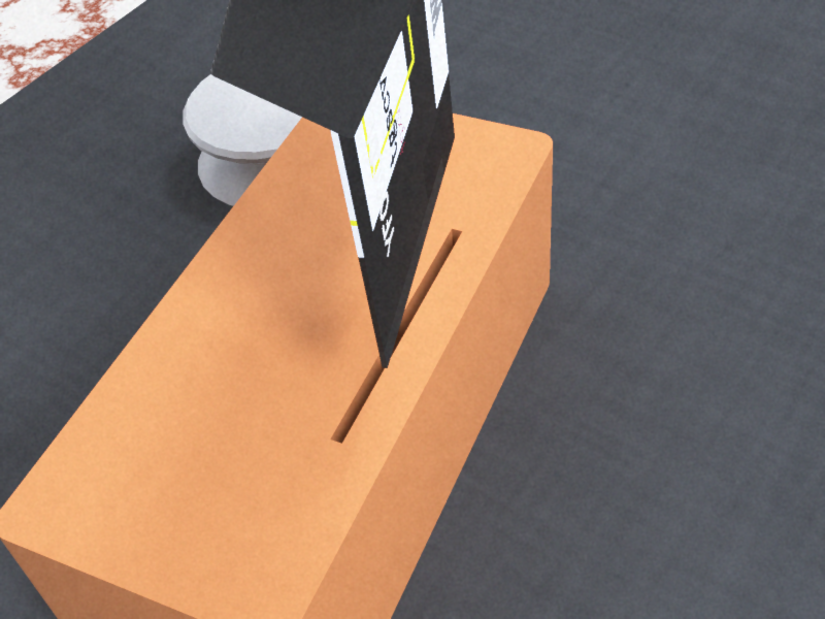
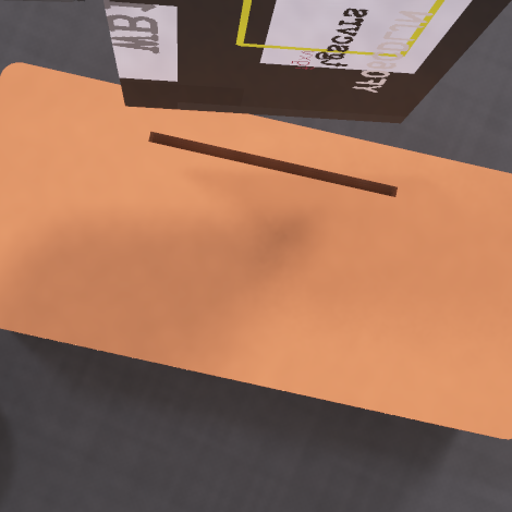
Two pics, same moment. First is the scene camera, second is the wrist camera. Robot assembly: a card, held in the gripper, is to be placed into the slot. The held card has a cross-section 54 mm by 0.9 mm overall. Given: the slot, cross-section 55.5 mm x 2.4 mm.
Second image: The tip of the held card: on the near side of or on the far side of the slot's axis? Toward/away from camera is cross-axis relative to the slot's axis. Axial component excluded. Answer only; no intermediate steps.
far side
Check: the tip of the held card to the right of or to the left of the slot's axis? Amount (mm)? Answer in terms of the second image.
left, 3.3 mm
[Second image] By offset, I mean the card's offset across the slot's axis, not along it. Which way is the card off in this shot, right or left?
It's off to the left.
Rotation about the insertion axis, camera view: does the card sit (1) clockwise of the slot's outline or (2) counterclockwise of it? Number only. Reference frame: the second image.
2
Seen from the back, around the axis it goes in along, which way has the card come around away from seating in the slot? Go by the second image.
Counterclockwise
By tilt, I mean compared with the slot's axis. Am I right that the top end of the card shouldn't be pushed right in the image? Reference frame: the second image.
Yes
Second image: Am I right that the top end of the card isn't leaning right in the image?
No
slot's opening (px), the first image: (401, 327)
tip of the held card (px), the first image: (421, 243)
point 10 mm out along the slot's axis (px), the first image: (396, 291)
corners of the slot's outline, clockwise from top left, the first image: (451, 228), (462, 231), (342, 443), (330, 439)
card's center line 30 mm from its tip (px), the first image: (402, 114)
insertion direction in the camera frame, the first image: [0.08, 0.66, 0.75]
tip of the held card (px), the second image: (265, 113)
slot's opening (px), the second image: (273, 164)
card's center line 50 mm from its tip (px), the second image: (302, 1)
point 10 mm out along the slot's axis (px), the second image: (275, 152)
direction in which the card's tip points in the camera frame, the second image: [-0.10, 0.07, 0.99]
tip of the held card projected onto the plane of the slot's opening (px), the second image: (261, 142)
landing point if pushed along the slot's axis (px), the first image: (429, 319)
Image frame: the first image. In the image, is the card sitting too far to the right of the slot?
Yes
